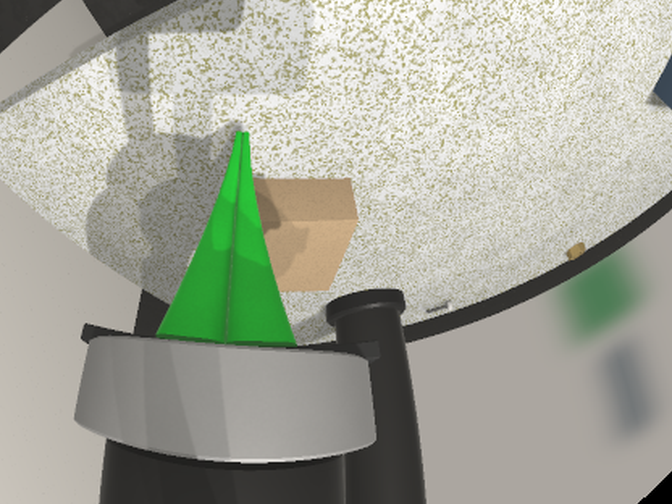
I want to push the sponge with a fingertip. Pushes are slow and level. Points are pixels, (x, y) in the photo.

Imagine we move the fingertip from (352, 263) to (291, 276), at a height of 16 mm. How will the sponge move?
It slides, and turns clockwise by about 25° (seen from above).
